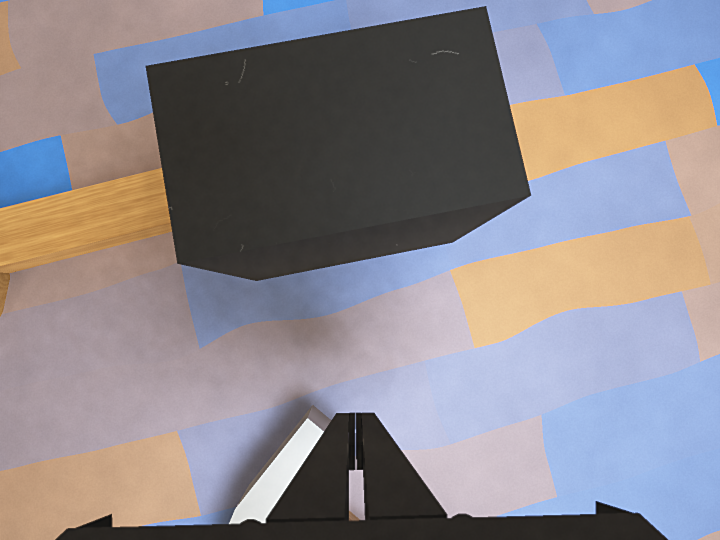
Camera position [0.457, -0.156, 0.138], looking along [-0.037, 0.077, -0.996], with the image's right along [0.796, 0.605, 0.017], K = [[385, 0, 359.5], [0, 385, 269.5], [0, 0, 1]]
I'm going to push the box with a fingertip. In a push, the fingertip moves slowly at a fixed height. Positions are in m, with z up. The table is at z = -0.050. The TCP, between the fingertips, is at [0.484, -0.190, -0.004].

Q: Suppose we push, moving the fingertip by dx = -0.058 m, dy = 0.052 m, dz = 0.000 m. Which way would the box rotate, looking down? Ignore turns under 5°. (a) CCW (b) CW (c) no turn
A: b

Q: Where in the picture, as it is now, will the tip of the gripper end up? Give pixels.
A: [317, 213]

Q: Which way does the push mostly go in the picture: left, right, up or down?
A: up

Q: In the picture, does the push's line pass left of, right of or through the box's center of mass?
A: Left of it

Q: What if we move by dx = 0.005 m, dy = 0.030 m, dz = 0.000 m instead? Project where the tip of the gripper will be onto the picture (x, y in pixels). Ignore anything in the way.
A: [416, 364]

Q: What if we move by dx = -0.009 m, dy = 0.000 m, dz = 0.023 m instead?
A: [331, 428]

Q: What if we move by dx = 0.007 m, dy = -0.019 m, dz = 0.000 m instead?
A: [340, 479]

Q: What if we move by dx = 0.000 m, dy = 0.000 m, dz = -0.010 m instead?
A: [355, 415]

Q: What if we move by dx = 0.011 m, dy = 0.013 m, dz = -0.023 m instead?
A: [394, 398]

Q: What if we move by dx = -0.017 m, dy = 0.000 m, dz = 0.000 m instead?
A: [318, 394]
